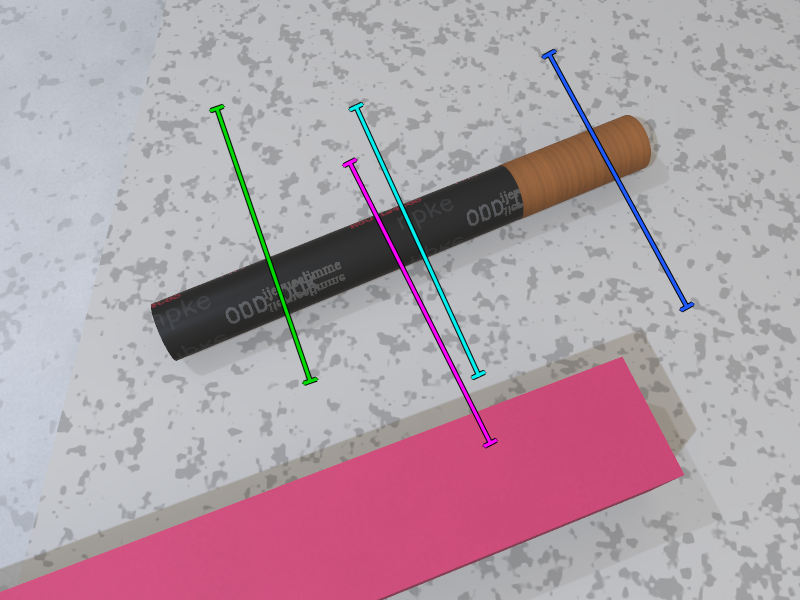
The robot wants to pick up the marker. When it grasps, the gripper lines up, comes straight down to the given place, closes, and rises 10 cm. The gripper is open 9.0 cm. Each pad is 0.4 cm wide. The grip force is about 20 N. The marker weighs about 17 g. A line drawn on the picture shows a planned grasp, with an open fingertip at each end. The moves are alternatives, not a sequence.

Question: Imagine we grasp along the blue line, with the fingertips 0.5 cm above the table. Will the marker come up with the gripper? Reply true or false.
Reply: true

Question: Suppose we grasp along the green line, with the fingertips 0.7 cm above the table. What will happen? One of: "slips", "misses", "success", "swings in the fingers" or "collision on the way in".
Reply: success

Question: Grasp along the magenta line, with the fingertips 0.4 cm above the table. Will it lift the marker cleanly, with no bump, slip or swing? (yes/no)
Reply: no
